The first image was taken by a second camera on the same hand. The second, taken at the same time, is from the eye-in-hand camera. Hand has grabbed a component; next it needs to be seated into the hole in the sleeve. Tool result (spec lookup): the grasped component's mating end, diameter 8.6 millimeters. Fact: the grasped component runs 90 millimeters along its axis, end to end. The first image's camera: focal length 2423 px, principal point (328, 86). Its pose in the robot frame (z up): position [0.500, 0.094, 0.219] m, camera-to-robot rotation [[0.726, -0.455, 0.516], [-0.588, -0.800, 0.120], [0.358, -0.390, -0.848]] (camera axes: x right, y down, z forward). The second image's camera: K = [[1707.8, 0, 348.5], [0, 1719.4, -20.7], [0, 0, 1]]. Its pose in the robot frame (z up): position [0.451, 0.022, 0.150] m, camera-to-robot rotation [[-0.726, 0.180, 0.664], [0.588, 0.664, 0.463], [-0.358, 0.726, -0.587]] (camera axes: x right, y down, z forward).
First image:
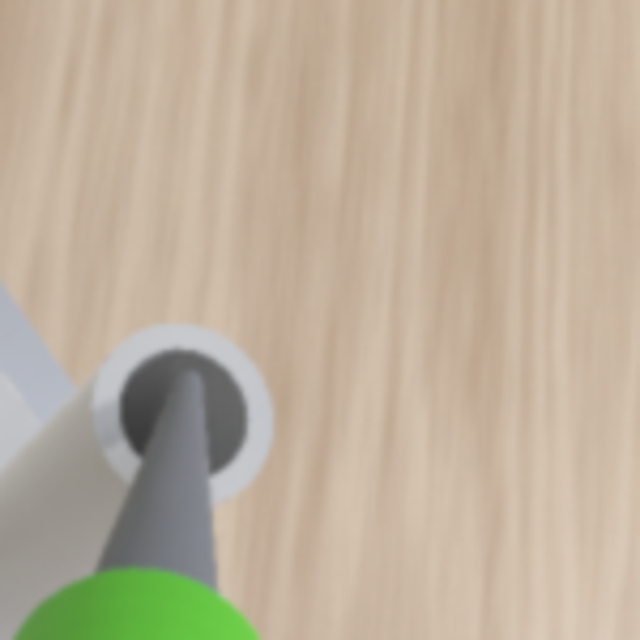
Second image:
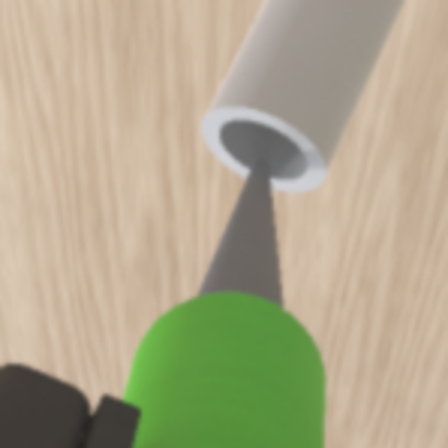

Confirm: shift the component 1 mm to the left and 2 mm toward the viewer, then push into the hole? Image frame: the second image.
No. Tilt the component's back end 6 degrees to the left and 42 degrees away from the viewer, pivoting on its leading end. Then make that move, and slide it straight in.
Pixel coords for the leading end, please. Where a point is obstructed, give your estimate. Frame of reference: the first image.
(188, 382)
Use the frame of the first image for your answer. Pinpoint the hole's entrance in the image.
(184, 413)
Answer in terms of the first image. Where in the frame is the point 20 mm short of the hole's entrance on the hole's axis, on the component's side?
(287, 321)
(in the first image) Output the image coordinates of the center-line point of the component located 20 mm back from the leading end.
(169, 500)
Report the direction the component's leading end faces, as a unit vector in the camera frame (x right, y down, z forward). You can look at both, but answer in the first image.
[0.00, -0.23, 0.97]
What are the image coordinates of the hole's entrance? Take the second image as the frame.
(263, 150)
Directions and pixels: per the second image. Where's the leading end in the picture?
(260, 167)
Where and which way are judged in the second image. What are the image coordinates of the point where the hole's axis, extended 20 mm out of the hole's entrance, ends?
(174, 332)
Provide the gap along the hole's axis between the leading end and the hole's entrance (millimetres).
1
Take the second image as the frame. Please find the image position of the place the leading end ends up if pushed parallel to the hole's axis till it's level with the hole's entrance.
(263, 161)
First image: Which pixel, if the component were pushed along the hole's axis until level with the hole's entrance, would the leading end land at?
(185, 385)
